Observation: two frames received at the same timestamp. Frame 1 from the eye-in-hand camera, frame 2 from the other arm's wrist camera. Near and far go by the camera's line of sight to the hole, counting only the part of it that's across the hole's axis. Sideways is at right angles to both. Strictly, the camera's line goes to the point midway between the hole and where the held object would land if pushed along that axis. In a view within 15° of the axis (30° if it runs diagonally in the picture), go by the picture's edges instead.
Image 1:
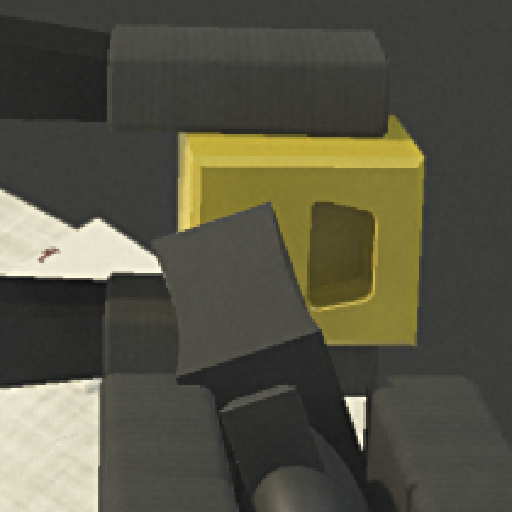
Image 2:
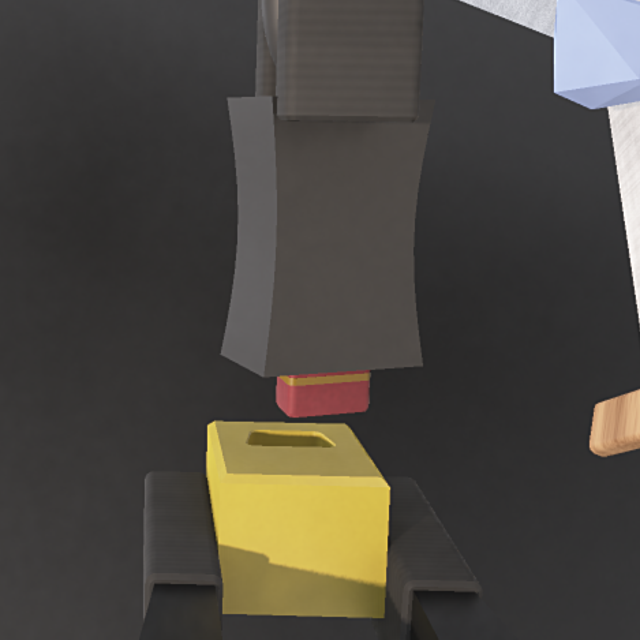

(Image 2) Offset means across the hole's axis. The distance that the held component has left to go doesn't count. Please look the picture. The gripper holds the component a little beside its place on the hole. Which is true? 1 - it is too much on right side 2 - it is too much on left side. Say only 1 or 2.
1

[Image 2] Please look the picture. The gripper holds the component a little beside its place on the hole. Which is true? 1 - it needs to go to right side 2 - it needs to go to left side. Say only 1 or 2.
2

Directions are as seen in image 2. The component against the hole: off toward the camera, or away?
toward the camera

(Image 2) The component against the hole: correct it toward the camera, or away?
away
